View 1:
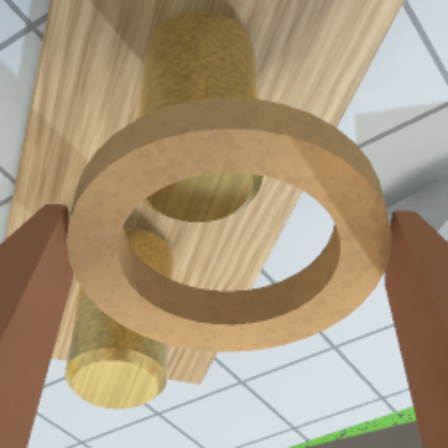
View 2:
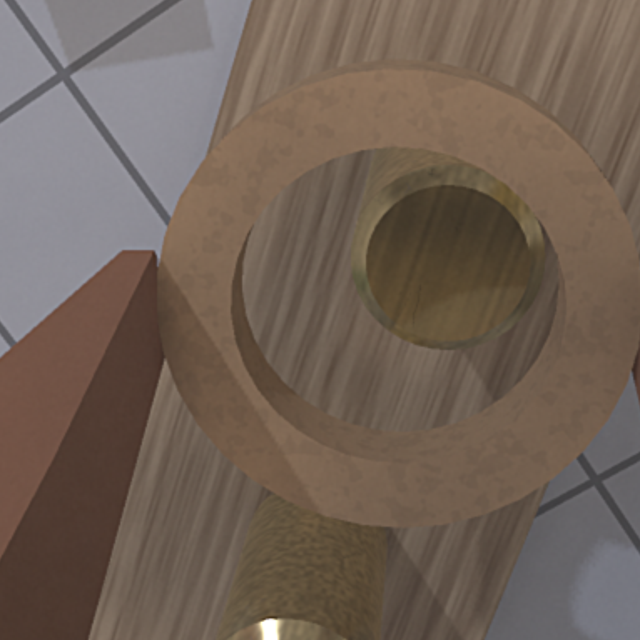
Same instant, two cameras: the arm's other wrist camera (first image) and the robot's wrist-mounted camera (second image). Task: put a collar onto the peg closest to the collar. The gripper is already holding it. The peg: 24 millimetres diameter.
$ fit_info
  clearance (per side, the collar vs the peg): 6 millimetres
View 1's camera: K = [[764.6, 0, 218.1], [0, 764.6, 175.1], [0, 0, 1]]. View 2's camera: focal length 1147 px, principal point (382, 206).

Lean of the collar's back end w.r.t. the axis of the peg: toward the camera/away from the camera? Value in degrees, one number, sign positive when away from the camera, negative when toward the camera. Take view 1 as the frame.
0
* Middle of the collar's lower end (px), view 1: (228, 222)
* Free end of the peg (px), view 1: (196, 182)
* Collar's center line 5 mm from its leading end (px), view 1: (228, 243)
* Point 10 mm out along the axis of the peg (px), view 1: (195, 222)
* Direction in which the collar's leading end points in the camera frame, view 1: [0.00, -0.66, 0.75]
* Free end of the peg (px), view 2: (447, 264)
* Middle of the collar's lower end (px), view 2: (399, 287)
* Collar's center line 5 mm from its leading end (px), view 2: (398, 302)
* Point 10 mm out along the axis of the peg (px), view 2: (448, 291)
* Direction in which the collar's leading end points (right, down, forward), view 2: [0.04, -0.26, 0.96]
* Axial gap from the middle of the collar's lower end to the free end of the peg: 9.7 mm
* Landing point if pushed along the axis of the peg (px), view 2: (401, 261)
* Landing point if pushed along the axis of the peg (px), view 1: (227, 183)
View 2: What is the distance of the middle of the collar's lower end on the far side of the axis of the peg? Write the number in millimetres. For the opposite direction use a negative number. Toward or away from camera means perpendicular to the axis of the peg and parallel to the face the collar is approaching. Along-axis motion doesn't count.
-0.2
